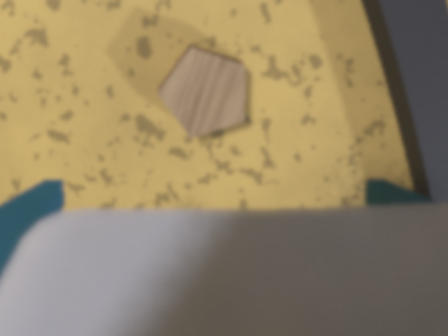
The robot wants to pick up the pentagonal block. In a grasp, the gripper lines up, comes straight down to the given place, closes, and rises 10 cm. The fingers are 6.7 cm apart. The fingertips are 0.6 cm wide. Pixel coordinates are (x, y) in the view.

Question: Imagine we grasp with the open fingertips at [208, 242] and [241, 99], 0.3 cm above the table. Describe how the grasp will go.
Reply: A finger hits the pentagonal block on the way in.
